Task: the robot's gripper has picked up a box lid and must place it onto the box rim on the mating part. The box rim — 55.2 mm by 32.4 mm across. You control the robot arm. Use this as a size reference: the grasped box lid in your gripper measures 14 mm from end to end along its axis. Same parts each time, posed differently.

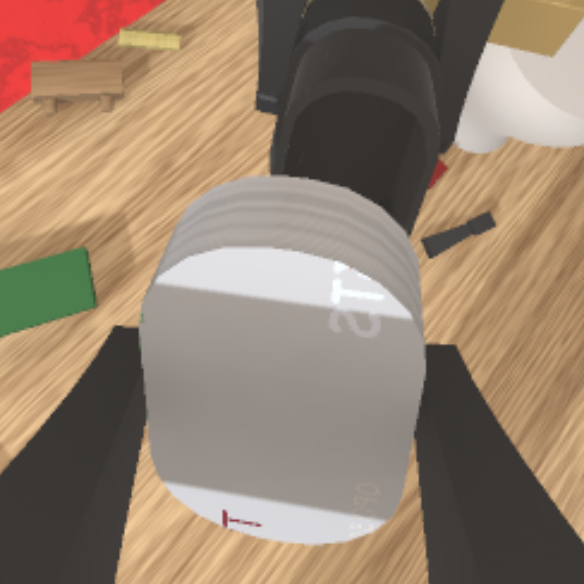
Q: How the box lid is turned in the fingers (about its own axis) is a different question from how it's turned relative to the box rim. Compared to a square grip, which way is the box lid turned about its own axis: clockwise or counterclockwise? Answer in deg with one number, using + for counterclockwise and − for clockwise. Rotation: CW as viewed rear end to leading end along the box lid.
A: 0
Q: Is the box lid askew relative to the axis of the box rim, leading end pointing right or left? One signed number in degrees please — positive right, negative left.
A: 0
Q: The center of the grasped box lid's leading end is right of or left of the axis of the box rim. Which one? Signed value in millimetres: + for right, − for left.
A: -7.0
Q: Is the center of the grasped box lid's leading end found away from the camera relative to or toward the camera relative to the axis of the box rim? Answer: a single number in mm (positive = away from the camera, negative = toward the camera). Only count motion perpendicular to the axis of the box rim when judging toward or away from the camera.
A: -0.7
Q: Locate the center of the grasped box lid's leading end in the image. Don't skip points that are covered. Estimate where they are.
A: [289, 330]
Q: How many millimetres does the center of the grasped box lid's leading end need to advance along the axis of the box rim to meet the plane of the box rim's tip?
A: 37.4 mm

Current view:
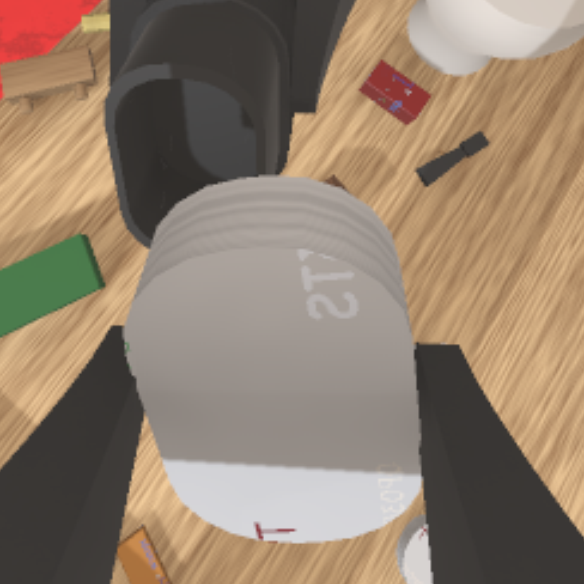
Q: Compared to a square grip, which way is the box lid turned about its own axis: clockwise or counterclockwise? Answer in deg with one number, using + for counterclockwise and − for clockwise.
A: 10
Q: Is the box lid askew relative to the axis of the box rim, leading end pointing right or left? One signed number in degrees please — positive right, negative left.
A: -2
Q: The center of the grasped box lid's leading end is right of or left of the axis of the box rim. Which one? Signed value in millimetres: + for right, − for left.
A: 23.0
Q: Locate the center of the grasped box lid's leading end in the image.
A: [285, 330]
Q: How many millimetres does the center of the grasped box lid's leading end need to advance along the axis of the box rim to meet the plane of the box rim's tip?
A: 32.5 mm

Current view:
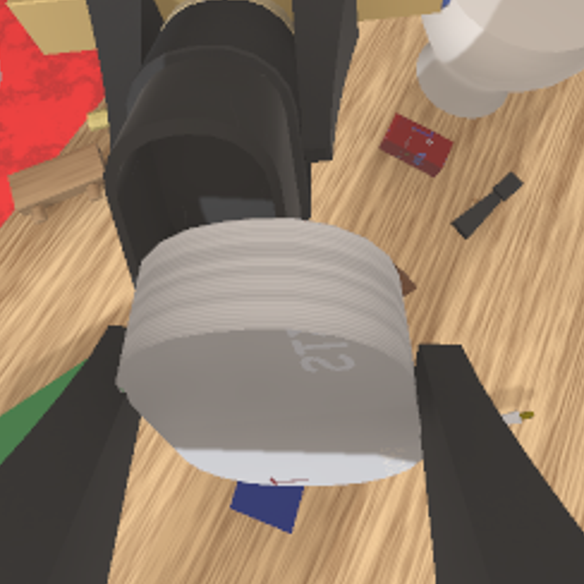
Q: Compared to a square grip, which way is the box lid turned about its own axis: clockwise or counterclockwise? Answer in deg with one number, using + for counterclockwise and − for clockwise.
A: 13
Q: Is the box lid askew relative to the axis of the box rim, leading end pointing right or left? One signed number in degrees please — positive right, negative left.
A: -3
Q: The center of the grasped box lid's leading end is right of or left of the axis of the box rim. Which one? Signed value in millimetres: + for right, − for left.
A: 15.8
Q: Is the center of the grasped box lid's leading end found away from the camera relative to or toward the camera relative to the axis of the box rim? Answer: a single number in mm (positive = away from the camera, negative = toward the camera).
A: -3.9
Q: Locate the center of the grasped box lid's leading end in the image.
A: [286, 325]
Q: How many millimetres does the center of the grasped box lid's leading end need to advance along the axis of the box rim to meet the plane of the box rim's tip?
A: 19.5 mm

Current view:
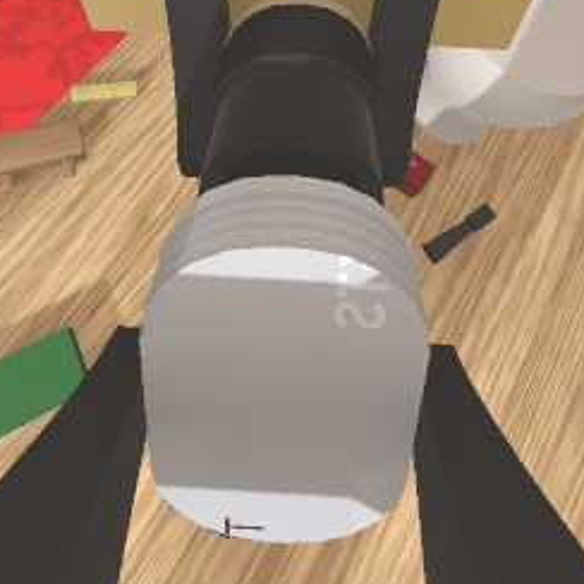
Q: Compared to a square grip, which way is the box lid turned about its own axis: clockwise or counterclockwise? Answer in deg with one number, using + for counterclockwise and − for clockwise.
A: 0
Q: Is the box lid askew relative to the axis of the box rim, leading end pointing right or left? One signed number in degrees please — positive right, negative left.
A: 0
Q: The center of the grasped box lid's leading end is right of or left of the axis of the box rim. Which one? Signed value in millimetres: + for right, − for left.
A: 0.0
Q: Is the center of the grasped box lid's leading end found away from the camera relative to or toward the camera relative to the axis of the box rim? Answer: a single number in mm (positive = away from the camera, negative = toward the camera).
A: 0.0
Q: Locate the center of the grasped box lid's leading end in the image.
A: [284, 330]
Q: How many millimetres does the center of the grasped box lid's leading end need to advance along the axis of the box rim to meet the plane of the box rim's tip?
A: 14.7 mm

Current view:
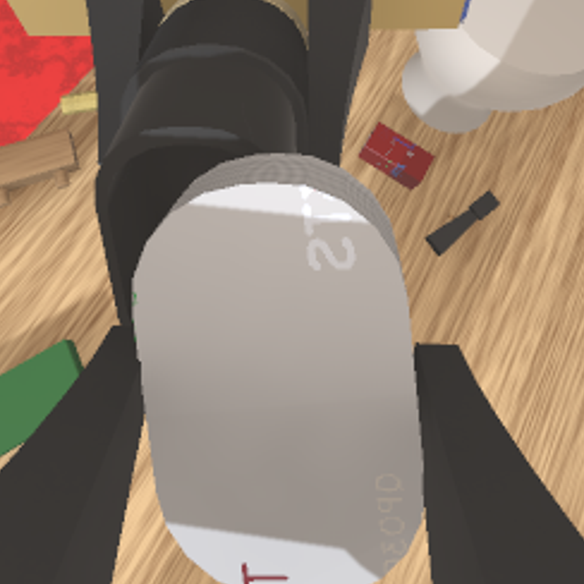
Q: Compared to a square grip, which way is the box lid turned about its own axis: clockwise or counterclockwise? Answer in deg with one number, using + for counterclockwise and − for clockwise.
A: 9
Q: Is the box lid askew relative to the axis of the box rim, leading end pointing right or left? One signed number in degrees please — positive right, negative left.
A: 5
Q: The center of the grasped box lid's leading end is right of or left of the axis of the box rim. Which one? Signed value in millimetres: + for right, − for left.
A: 15.8
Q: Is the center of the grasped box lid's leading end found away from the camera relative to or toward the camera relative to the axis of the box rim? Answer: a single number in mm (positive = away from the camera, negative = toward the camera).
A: 3.5
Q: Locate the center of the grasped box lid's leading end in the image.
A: [286, 338]
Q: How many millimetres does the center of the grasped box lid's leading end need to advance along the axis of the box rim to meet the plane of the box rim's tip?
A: 9.9 mm

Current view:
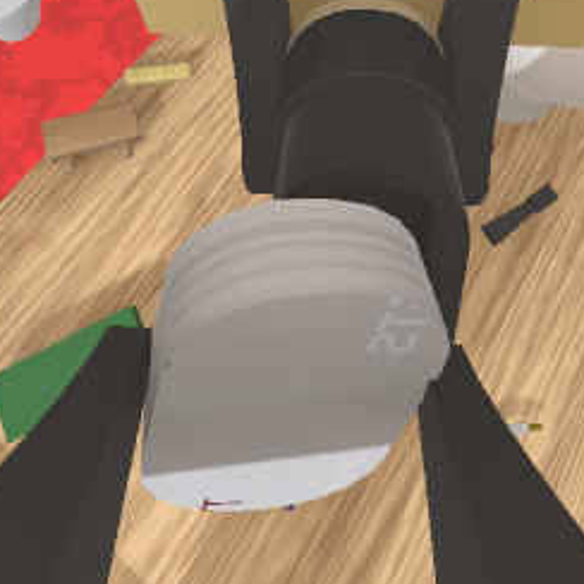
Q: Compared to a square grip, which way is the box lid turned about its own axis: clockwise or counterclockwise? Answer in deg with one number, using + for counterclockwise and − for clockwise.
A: -11
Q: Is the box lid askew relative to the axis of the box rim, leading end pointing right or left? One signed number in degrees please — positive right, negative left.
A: -13
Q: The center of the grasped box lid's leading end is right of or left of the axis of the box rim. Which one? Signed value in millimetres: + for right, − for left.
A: -14.4
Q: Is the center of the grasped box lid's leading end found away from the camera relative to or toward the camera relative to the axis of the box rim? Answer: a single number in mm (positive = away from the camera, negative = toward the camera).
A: -1.9
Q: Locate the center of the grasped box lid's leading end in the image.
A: [275, 326]
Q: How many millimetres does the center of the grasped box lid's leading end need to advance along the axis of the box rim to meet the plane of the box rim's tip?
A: 9.2 mm

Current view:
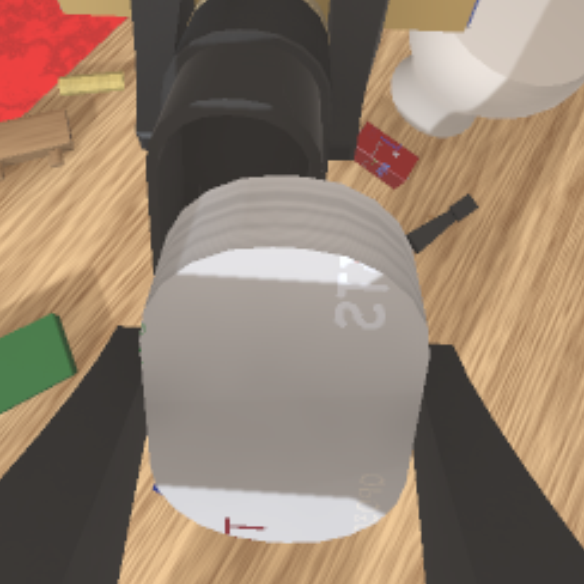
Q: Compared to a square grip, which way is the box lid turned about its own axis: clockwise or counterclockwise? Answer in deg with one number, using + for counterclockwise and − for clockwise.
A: 0
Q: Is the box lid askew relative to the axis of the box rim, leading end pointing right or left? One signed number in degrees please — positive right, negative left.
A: 0
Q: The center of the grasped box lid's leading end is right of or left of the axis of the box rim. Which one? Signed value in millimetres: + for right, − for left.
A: 10.8
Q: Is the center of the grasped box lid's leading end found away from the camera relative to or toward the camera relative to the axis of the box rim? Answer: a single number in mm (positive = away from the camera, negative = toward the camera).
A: 0.9
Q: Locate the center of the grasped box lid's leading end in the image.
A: [284, 330]
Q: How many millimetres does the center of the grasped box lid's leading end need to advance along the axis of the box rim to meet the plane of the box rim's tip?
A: 21.8 mm

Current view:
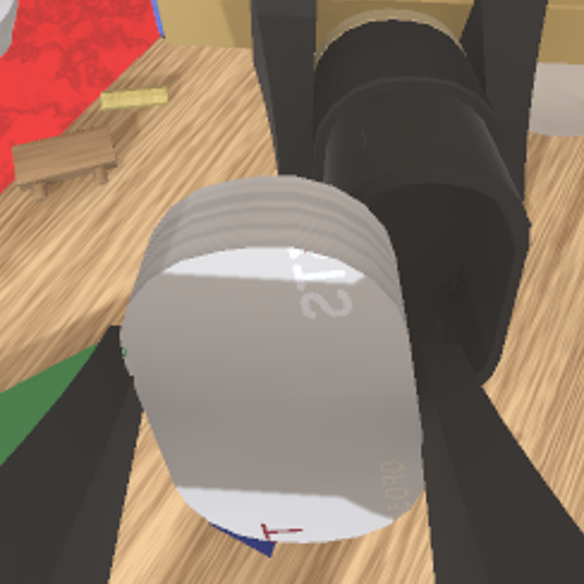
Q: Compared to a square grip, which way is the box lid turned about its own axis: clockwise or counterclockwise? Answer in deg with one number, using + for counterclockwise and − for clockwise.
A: 12
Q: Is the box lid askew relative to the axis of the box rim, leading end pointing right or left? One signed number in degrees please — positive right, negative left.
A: 0
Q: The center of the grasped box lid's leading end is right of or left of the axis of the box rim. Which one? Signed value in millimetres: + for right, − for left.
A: -22.2
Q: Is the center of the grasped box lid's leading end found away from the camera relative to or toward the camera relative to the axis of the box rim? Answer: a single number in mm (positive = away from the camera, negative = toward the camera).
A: -3.1
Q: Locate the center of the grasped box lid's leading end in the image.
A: [285, 330]
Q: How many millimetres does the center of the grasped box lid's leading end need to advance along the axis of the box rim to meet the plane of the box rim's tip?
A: 7.7 mm
